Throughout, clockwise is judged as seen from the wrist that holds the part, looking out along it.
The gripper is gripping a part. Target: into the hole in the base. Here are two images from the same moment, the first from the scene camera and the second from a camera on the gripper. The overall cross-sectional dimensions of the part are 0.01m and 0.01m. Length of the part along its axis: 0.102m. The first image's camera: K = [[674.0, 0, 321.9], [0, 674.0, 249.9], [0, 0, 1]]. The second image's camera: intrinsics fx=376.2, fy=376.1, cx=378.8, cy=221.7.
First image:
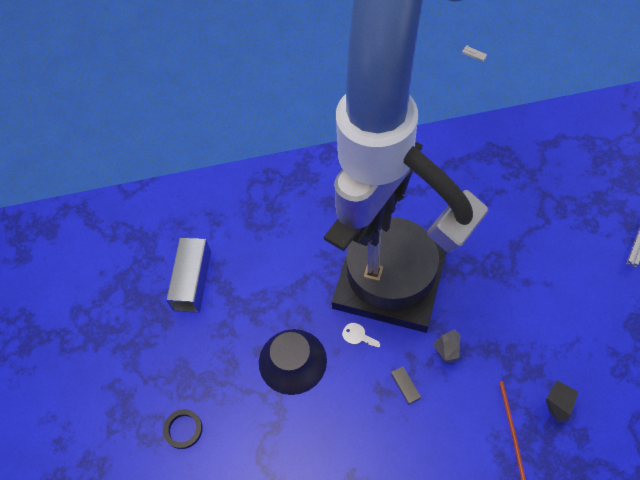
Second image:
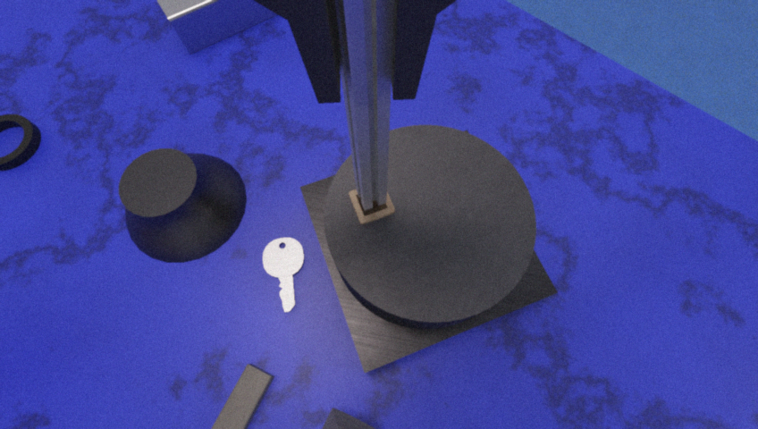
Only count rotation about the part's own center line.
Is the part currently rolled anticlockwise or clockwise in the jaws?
anticlockwise
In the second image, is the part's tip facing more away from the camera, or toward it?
away
